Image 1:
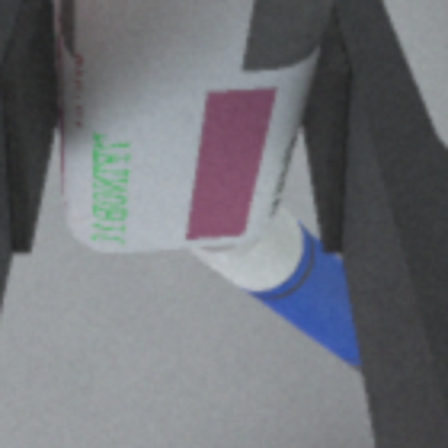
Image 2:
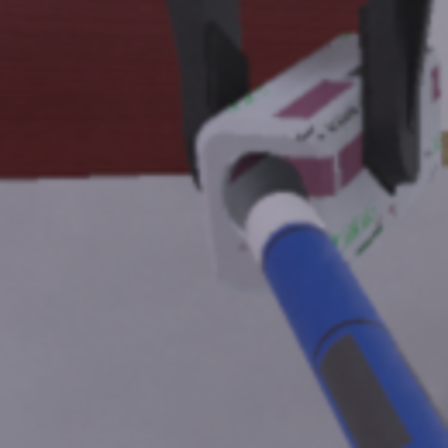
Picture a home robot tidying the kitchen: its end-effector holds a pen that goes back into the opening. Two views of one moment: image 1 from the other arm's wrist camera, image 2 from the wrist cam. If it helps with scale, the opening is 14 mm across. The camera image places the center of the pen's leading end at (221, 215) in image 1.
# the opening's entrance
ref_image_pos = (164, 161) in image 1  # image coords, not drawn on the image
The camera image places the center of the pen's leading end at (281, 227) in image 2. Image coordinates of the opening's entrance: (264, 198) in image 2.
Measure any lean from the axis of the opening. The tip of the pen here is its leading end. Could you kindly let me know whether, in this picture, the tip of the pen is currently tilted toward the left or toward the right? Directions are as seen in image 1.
The tip is tilted toward the left.

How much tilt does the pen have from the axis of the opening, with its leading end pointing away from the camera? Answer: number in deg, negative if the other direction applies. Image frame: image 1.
-11

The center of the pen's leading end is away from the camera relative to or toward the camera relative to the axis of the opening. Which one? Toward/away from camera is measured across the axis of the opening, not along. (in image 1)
Away

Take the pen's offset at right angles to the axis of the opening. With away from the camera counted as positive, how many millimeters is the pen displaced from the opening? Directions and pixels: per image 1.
1.8 mm

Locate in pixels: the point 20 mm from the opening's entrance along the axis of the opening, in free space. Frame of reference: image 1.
(155, 246)

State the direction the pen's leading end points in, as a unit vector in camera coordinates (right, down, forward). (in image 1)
[-0.42, -0.42, -0.81]

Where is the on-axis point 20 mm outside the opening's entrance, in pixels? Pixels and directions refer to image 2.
(218, 237)

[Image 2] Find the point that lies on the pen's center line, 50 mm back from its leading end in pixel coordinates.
(362, 371)

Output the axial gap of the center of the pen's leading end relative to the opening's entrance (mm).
13.4 mm

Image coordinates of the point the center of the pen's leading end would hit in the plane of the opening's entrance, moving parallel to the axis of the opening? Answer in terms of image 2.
(309, 201)

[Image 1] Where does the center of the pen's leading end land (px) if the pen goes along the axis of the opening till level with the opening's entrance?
(232, 156)
